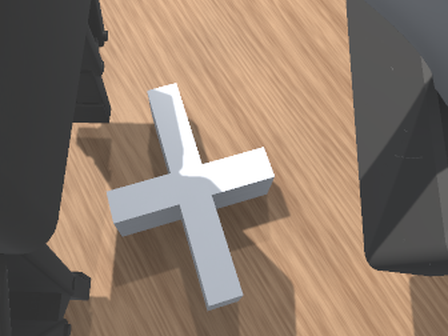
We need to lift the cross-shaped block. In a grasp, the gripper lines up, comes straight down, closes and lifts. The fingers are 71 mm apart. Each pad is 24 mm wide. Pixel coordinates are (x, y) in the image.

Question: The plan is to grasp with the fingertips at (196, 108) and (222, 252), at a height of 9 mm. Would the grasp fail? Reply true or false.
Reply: true
